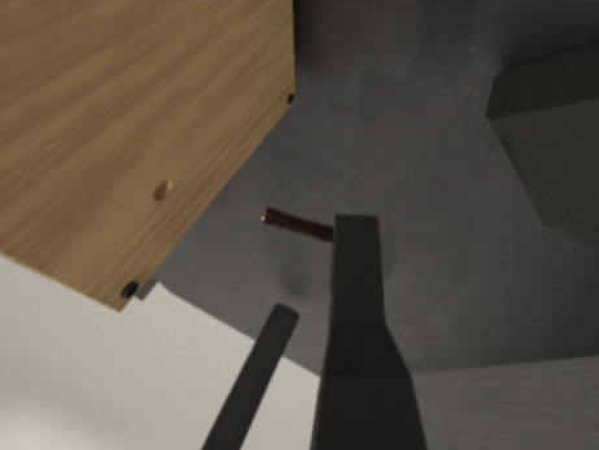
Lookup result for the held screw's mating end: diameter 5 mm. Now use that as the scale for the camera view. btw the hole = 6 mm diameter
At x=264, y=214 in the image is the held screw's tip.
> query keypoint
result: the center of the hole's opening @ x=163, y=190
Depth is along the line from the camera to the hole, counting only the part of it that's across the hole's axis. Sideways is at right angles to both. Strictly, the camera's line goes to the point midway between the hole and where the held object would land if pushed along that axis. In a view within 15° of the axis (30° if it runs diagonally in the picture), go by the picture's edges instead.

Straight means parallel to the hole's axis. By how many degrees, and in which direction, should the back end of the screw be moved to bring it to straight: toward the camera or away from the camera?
12°, toward the camera
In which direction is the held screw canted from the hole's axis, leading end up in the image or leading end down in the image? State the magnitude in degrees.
9° down
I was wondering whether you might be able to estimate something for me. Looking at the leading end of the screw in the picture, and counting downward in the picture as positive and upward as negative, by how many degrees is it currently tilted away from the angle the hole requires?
+9°
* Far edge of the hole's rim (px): x=169, y=193
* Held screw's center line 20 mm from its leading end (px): x=340, y=237
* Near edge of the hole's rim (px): x=156, y=187
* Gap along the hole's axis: 27 mm
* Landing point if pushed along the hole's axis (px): x=175, y=172
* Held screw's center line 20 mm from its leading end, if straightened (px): x=336, y=249
